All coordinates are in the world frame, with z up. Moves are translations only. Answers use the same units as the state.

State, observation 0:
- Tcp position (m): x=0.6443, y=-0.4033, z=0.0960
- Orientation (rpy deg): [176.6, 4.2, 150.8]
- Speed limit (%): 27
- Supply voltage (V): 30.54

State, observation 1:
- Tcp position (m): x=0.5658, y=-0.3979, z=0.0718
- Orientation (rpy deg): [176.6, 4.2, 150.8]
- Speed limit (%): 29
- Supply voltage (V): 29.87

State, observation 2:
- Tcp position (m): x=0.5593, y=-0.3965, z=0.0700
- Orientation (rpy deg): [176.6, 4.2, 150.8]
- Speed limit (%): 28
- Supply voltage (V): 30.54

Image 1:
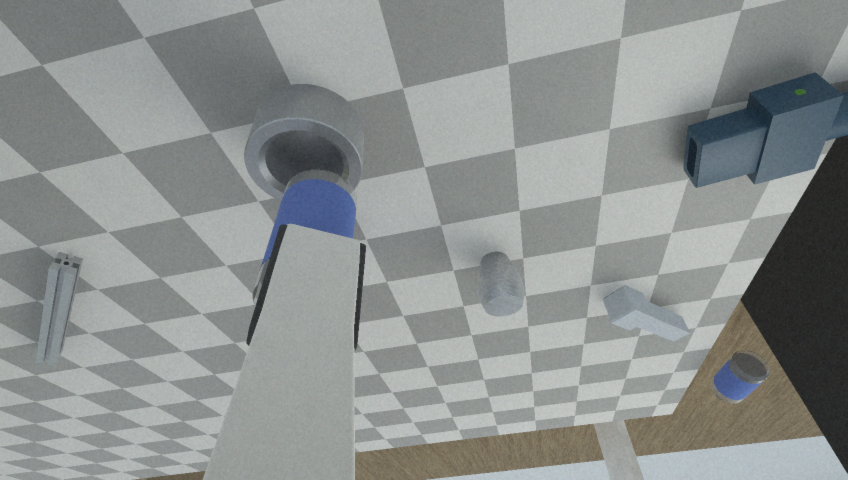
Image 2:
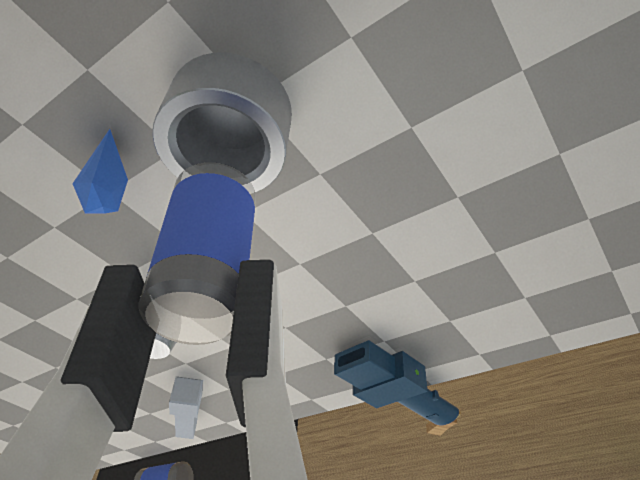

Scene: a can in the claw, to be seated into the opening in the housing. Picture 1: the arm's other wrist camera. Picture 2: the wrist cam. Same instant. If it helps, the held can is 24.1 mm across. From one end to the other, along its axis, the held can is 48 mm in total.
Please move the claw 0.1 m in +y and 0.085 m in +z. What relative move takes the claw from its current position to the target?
x=0.0000, y=0.1000, z=0.0850
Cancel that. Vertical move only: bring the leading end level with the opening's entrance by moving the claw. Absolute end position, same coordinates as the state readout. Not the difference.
x=0.5593, y=-0.3965, z=0.0585
